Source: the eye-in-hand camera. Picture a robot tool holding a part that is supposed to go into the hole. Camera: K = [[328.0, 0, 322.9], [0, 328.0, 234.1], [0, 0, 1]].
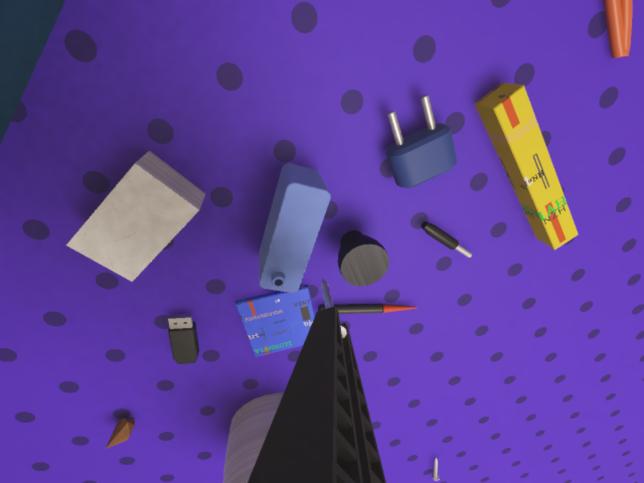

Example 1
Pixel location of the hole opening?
(278, 282)
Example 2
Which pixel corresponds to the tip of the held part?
(322, 278)
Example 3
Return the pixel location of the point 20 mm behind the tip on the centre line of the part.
(328, 301)
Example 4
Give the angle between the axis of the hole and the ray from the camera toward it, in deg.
36°
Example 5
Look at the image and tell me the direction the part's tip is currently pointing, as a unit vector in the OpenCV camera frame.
[-0.14, -0.44, 0.89]
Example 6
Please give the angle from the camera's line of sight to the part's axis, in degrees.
35°
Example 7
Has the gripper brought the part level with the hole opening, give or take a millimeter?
yes
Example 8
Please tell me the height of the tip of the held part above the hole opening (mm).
0 mm
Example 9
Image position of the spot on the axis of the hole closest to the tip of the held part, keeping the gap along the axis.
(278, 282)
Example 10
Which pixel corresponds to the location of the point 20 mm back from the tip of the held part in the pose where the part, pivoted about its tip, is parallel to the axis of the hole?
(329, 302)
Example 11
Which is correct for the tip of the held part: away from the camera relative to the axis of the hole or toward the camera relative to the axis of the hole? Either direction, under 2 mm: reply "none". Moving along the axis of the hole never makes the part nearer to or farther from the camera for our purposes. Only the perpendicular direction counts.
away
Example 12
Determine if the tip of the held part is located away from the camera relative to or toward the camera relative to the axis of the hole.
away
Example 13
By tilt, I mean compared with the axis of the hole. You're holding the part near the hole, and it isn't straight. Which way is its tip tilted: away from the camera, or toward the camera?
away
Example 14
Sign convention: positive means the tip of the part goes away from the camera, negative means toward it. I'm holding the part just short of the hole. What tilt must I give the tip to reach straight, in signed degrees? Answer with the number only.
-2
